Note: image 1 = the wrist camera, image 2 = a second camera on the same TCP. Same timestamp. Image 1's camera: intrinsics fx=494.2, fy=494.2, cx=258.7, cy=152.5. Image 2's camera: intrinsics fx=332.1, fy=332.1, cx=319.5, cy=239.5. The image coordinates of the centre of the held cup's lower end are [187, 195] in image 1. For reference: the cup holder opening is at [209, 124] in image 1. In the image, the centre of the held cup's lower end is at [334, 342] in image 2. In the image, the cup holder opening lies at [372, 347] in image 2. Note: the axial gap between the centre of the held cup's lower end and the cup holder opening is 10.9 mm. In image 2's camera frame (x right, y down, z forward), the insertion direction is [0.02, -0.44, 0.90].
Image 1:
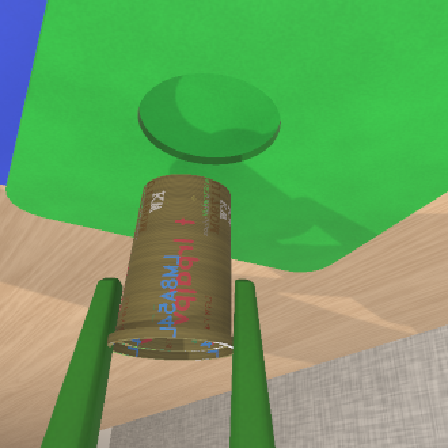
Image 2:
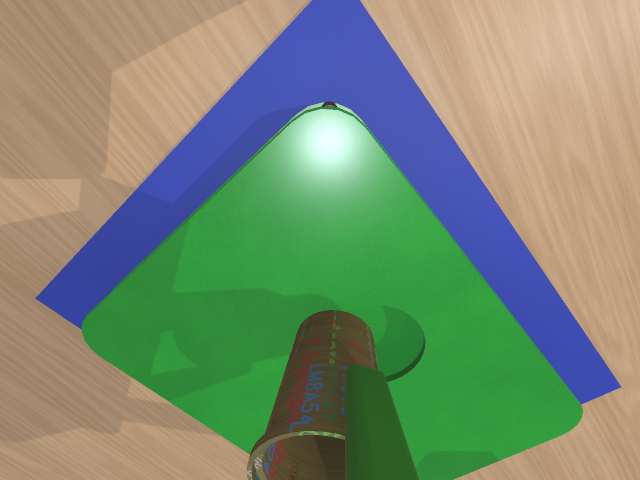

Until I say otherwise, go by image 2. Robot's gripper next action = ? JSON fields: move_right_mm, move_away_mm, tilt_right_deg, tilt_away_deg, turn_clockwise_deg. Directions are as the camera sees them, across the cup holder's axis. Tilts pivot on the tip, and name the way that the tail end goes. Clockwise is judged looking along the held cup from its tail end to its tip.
{"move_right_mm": 11.7, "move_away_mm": 13.8, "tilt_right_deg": 4, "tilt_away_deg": 3, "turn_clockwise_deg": 0}

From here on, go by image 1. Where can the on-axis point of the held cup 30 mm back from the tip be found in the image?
[176, 308]

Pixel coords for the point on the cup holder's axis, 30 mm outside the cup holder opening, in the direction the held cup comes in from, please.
[201, 229]

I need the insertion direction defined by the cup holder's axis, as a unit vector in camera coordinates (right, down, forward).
[0.00, -0.81, 0.59]

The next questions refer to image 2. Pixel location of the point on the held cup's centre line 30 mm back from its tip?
[326, 437]

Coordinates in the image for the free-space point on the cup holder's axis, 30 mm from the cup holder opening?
[385, 430]

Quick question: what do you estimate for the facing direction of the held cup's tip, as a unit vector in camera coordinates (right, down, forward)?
[0.10, -0.41, 0.91]

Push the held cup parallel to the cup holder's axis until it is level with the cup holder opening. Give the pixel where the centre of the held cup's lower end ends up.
[334, 318]

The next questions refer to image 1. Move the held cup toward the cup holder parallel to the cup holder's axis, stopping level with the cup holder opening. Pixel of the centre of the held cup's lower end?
[190, 162]
